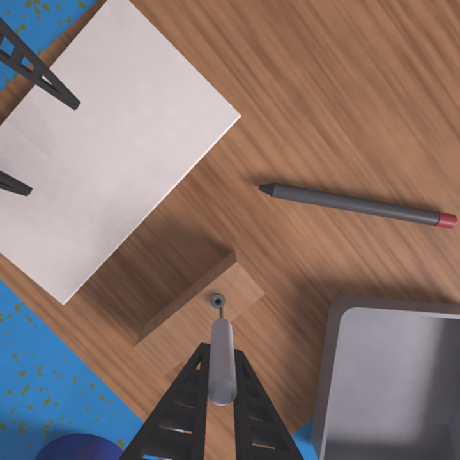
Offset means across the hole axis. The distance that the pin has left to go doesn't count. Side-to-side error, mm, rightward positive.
2 mm
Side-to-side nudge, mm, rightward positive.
-2 mm
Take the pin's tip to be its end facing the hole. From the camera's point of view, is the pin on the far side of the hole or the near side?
The far side
